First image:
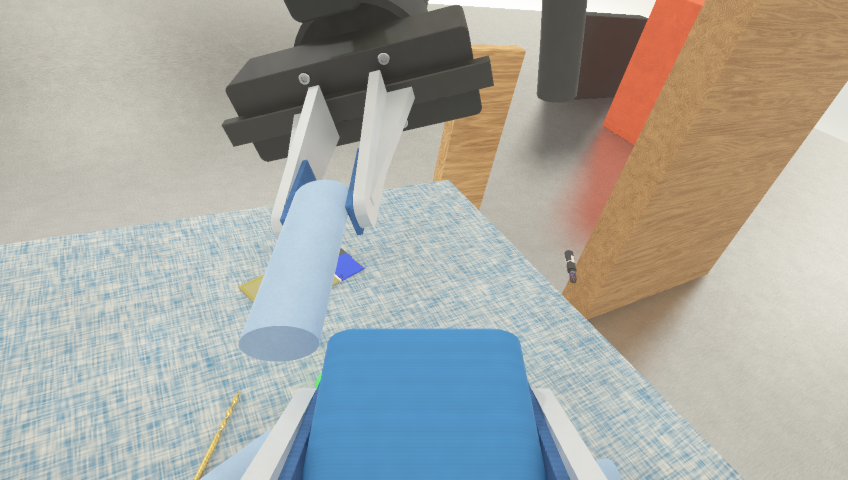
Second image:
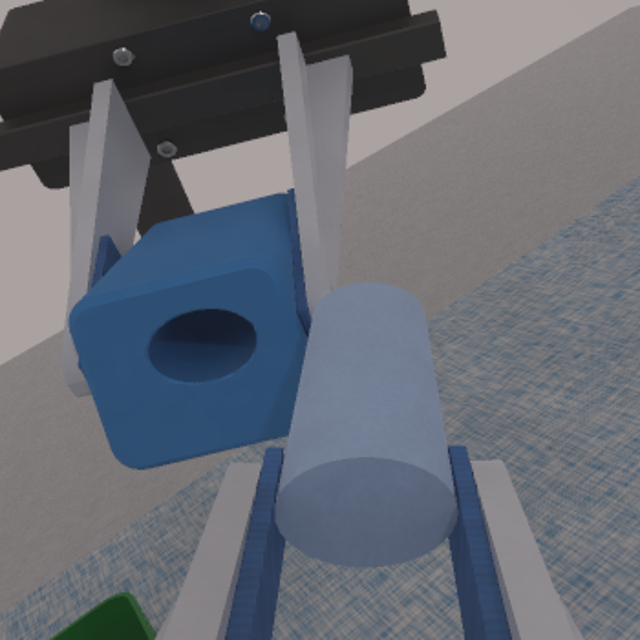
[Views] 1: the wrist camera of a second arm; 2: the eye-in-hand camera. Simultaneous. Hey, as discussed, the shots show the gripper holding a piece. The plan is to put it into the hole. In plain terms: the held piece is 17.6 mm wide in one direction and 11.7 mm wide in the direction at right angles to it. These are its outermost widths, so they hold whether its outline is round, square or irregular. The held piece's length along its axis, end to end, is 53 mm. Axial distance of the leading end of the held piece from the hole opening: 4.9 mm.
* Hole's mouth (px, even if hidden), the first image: (411, 363)
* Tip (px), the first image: (278, 344)
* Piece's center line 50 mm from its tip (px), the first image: (320, 203)
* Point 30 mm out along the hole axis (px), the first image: (414, 262)
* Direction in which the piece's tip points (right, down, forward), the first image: [-0.01, 0.65, -0.76]
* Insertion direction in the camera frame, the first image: [0.00, 0.64, -0.76]
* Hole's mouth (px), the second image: (202, 347)
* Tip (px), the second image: (369, 318)
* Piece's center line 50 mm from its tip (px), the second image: (366, 493)
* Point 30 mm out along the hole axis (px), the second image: (159, 436)
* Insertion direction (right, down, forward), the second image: [-0.01, -0.22, 0.98]
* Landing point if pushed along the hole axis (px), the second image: (368, 307)
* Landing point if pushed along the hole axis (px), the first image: (272, 364)
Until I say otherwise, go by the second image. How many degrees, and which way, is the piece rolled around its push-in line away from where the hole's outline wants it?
14° clockwise.
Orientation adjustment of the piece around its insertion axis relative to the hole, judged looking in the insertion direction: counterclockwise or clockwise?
counterclockwise
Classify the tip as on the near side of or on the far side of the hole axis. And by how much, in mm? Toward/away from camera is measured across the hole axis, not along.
Near side, 13.2 mm
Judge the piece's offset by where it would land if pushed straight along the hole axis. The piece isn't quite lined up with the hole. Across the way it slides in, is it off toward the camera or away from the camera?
toward
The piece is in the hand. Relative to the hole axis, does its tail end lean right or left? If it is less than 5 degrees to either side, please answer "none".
none
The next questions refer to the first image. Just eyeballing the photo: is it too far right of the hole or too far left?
It's too far left.
